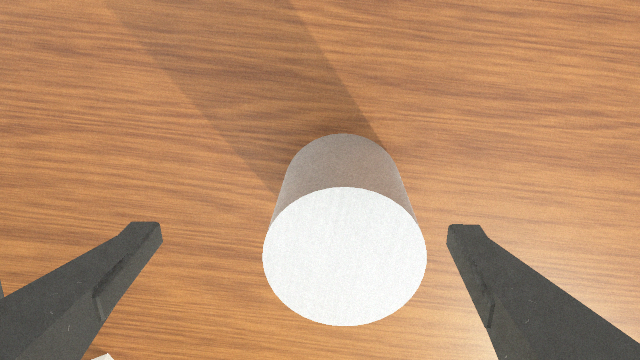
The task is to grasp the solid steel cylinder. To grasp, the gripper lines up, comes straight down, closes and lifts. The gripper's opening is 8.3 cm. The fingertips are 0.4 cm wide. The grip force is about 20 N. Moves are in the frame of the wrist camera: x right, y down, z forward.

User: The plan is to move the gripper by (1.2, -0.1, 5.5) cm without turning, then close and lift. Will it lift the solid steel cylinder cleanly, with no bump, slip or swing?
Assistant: Yes
